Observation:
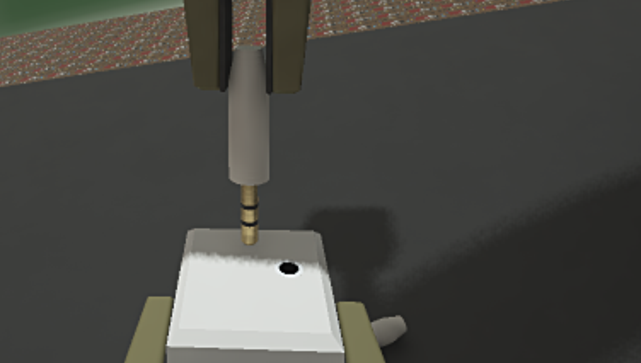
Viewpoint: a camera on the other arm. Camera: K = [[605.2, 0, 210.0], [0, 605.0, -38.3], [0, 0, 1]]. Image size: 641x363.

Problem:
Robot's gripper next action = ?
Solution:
Swing the held plug's back end 3 degrees nearer to the camera, pivoting on its tip. Shift the held plug 7.8 mm to the right and 7.4 mm nearer to the camera. Then push it straight in.
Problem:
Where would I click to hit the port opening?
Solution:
[288, 268]
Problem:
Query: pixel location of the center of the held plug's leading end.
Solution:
[249, 242]
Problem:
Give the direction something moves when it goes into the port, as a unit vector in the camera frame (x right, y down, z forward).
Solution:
[0.02, 0.99, 0.12]
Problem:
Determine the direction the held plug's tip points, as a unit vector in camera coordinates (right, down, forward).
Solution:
[0.01, 1.00, 0.07]
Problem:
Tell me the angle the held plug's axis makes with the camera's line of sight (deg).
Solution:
61 degrees
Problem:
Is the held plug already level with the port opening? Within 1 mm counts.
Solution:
Yes
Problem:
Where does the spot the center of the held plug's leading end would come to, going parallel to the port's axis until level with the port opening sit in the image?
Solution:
[249, 244]
